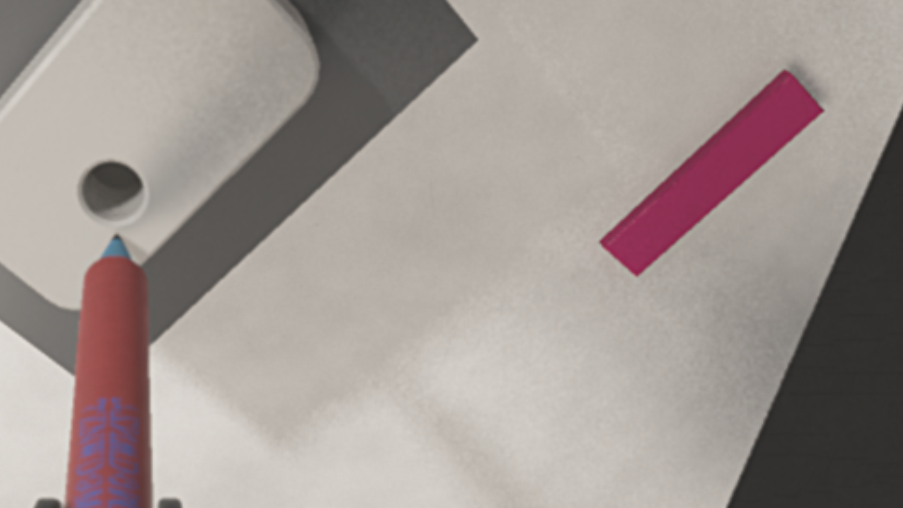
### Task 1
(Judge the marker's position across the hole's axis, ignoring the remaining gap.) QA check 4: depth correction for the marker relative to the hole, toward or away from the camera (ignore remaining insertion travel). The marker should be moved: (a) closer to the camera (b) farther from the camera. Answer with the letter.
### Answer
a
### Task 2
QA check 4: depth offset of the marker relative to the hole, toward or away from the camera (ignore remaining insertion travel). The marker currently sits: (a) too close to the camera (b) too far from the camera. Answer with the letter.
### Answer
b
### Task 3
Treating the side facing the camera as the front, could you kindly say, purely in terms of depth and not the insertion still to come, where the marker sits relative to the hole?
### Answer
Behind it
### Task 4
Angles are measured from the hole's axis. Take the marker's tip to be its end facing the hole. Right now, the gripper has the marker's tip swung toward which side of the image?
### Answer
Left
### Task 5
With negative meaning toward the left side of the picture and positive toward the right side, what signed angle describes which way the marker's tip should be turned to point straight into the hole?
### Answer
+2°
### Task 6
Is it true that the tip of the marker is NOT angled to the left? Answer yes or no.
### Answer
no
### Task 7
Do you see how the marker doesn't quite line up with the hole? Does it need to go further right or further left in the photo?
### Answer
It needs to go further left.
